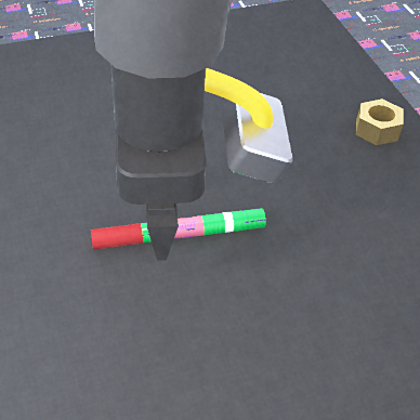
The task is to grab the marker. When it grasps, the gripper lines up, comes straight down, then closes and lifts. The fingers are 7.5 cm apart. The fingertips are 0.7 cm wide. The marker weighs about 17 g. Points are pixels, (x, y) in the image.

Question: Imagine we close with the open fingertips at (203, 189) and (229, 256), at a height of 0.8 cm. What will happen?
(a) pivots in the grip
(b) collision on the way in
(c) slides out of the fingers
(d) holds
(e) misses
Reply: d
